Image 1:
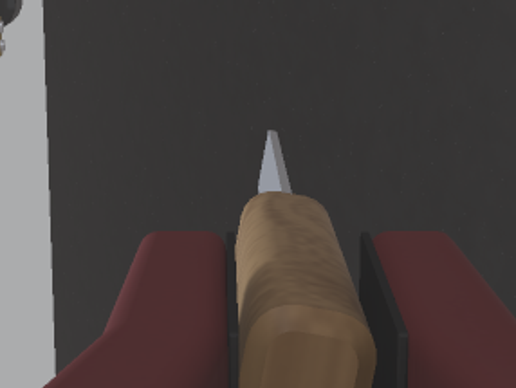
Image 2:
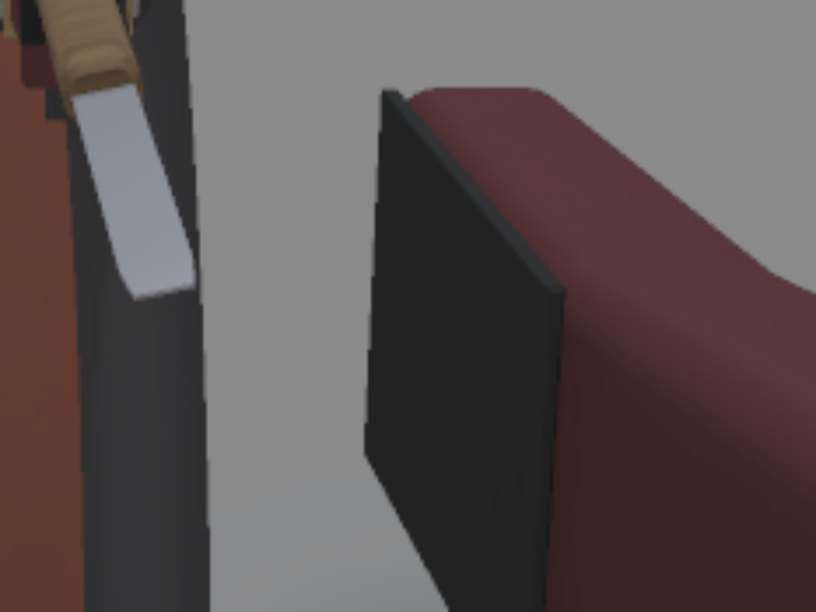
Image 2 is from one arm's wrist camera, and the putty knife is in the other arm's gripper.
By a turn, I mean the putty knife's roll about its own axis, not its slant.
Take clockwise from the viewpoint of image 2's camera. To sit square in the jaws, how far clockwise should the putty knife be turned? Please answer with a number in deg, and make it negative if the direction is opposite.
10

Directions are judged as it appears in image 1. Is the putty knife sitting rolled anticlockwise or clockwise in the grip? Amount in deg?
Clockwise, 10 deg

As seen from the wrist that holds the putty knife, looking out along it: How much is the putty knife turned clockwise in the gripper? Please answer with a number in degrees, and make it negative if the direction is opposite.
10
